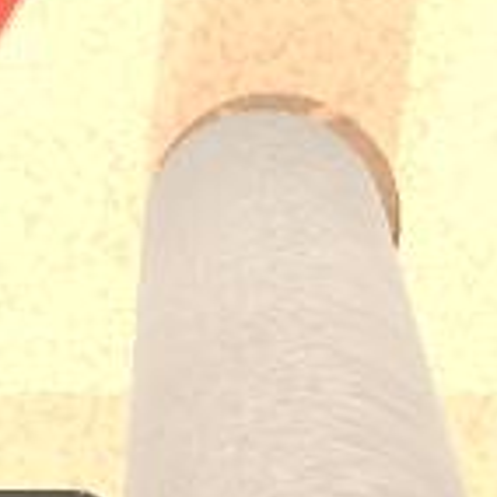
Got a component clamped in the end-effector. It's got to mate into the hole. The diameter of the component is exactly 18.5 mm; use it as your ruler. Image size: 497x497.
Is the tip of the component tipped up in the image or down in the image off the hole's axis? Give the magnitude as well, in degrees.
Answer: 0°
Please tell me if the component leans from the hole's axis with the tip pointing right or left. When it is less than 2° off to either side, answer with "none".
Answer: none
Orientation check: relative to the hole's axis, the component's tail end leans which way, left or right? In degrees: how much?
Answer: 1° right
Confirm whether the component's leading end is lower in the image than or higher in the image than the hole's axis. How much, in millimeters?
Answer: 0 mm
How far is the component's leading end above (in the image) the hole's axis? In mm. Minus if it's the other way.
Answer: 0
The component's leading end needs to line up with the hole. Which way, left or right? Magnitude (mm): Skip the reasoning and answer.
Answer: 1 mm right
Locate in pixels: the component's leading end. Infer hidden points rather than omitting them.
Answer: [263, 231]
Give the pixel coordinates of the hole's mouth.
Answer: [274, 220]
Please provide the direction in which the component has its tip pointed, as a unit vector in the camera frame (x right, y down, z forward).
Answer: [-0.04, -0.34, 0.94]
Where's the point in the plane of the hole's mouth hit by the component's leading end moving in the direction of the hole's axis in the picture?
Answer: [263, 225]
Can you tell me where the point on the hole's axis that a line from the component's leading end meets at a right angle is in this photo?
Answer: [274, 226]
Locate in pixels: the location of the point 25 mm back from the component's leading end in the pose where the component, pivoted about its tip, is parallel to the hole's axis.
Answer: [267, 310]
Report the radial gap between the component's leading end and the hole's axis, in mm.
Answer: 1
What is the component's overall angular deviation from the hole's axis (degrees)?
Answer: 1
